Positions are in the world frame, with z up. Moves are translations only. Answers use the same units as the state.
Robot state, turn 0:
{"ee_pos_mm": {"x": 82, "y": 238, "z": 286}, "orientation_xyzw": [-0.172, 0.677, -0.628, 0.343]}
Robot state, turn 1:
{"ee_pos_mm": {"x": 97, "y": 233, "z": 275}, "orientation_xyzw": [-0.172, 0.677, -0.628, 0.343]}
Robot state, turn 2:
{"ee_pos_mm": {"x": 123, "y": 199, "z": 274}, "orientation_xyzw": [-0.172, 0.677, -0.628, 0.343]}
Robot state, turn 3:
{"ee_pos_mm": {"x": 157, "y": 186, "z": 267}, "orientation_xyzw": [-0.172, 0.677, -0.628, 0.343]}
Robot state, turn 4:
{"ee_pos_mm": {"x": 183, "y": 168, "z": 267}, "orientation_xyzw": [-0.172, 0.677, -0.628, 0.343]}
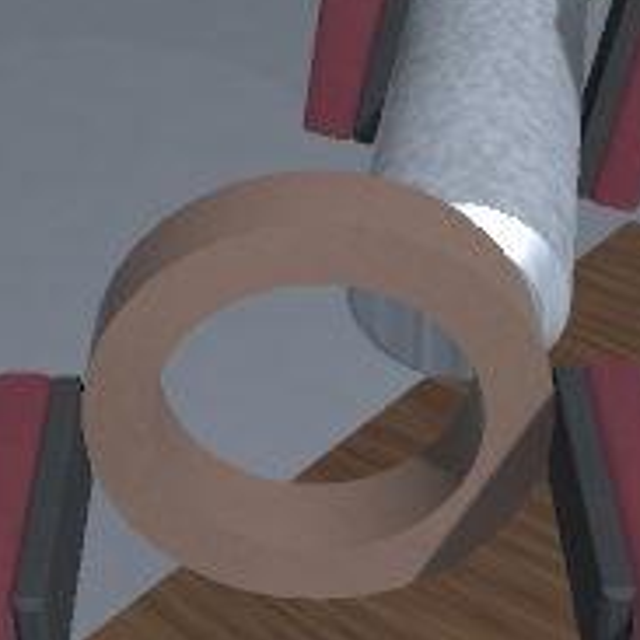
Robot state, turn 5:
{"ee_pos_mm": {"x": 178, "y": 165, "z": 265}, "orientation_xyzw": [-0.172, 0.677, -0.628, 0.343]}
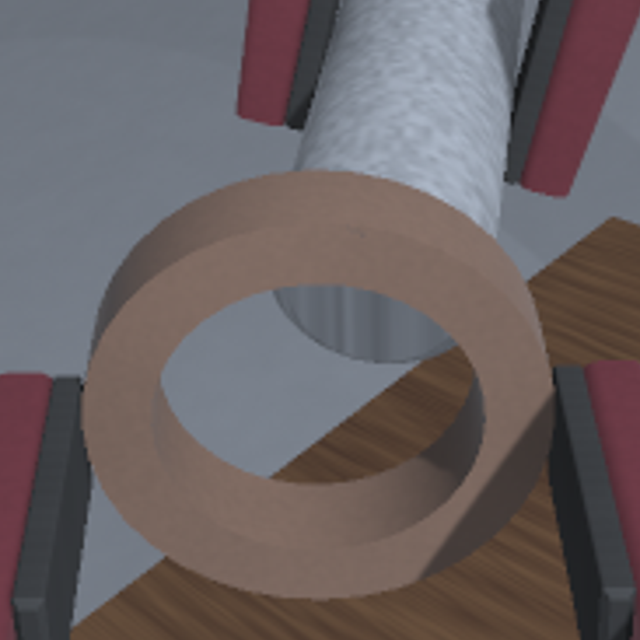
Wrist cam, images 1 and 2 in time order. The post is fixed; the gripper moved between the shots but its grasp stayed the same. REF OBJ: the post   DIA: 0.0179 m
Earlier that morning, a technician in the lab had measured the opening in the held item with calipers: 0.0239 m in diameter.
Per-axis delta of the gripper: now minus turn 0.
{"x": 96, "y": -73, "z": -21}
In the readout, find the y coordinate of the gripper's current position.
165
